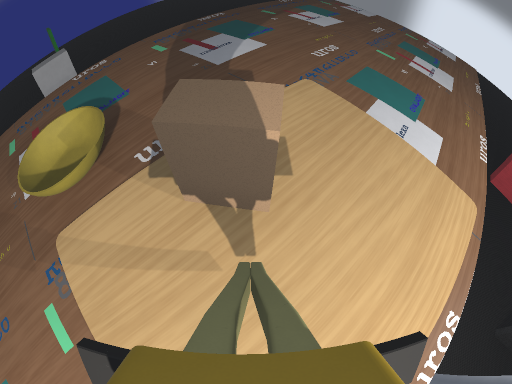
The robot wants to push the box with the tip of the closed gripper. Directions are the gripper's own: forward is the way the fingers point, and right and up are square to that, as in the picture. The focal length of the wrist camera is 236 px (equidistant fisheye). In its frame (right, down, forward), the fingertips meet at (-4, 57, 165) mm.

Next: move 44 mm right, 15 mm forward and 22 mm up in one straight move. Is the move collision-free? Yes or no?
Yes

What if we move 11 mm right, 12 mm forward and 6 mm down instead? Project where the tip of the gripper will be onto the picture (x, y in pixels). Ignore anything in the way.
(264, 272)
